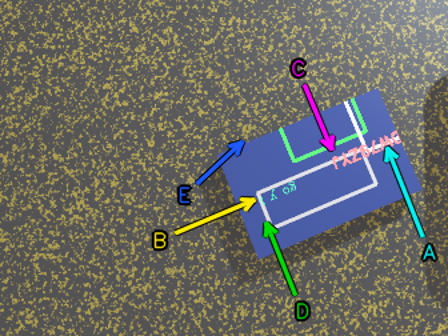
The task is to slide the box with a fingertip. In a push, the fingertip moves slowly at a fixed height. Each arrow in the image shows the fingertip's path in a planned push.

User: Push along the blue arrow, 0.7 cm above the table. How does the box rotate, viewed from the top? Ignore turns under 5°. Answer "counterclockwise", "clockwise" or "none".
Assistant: clockwise
